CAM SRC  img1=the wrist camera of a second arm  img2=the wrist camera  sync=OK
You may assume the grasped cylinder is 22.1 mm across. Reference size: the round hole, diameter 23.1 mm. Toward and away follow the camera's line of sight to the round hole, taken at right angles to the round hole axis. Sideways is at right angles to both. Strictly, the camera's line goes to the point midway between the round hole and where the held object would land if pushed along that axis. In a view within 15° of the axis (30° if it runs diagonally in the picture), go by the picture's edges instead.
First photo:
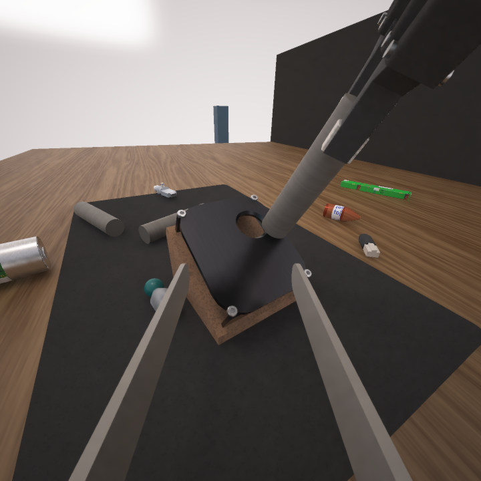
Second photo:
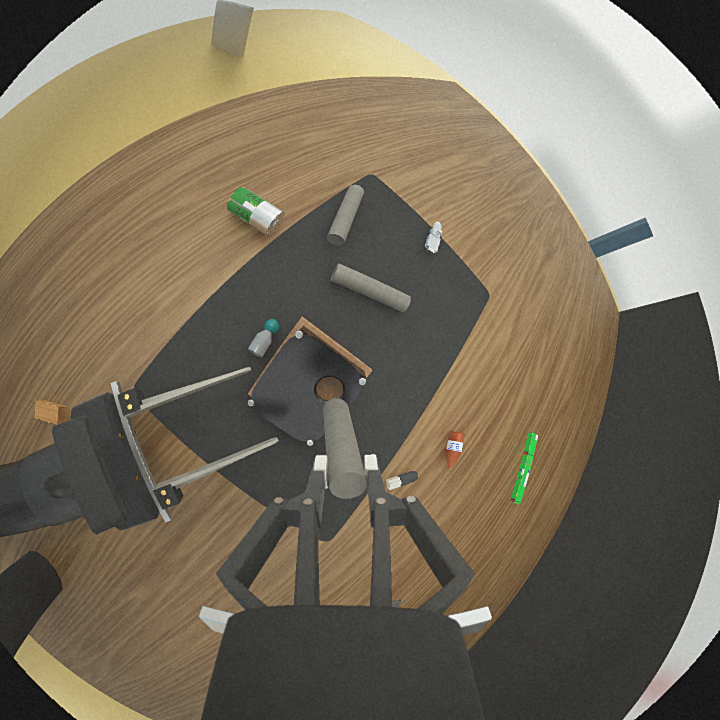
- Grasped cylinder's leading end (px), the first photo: (274, 227)
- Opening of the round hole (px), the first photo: (252, 223)
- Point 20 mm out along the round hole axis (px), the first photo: (261, 207)
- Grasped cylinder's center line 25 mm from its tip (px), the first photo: (290, 205)
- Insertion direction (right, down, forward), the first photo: [-0.30, 0.55, 0.78]
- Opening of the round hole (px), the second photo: (329, 390)
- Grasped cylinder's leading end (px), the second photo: (335, 409)
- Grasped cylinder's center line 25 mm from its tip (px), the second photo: (338, 424)
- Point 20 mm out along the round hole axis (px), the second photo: (328, 400)
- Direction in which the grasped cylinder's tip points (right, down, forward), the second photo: [-0.14, -0.35, 0.93]
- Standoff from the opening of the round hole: 2.9 mm
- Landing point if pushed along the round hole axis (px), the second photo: (335, 408)
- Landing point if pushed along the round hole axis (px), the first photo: (273, 229)
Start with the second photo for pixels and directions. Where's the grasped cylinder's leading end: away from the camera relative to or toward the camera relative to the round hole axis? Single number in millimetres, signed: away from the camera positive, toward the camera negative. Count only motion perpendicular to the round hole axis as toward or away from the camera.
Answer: 16.7
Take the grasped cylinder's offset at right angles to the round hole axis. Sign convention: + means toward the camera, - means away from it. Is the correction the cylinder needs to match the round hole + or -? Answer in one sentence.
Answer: The correction is +.
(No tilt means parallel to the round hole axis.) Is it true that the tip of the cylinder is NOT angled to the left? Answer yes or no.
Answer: no
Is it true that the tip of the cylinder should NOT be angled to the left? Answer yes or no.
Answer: yes
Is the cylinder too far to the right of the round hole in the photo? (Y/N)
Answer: Y
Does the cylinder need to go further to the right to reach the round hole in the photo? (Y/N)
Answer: N
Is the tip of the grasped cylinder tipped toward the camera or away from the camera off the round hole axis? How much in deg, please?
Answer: 2 deg toward
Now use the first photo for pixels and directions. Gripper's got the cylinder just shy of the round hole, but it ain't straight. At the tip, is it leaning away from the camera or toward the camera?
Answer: Toward
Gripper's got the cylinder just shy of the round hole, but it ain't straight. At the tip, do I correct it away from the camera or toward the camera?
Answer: Away
